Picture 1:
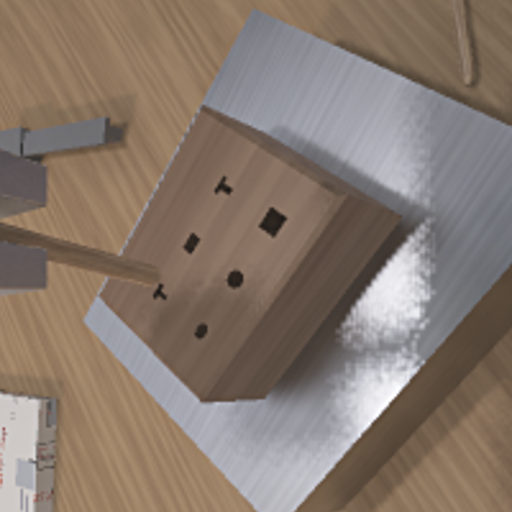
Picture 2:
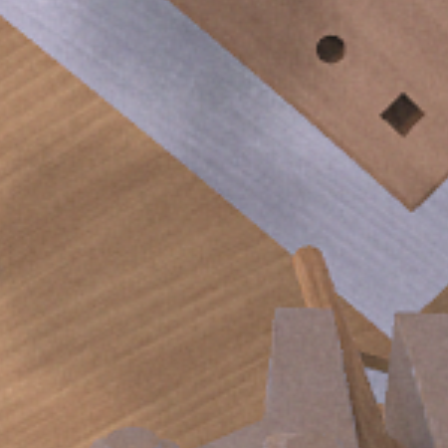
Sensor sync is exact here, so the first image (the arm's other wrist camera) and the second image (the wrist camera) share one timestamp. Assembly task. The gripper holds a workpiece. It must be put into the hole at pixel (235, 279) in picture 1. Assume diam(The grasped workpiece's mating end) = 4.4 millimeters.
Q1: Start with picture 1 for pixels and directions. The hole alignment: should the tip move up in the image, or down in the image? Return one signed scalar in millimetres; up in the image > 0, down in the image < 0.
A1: 2.4
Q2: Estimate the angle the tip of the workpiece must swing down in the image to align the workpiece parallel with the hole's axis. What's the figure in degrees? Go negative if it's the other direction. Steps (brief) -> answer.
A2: Tip at (159, 277)
30 mm back along its center line: (52, 249)
If it were straight, that would be at (50, 261)
The difference has a component of 12.1 px up in the image
At about 5.72 px/mm, that's 12.1 / 5.72 = 2.1 mm
Its rear end leans asin(2.1 / 30) = 4° that way, so its tip points down in the image
So: -4
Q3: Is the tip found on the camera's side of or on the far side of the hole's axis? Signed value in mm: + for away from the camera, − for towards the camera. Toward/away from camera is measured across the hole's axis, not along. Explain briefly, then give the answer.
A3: Picture 1: tip at (159, 277), hole at (235, 279)
Picture 2: tip at (305, 253), hole at (330, 49)
Let g be the gap along the axis, d the offset away from picture 1's camera, and s the offset downward in picture 1
s ≈ 2.4 mm
In picture 1 it looks 15.2 mm out along the axis: 0.55 g + 0.83 d - 0.01 s = 15.2
In picture 2 it looks 25.9 mm out along the axis: 0.21 g - 0.77 d - 0.6 s = 25.9
Solving: g = 57.6 mm, d = -19.8 mm
So: -19.8
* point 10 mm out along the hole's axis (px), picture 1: (215, 275)
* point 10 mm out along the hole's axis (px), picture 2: (335, 60)
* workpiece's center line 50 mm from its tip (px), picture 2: (364, 430)
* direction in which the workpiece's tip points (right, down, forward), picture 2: [-0.07, -0.48, 0.88]
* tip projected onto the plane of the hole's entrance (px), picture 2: (288, 143)
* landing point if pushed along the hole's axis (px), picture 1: (295, 297)
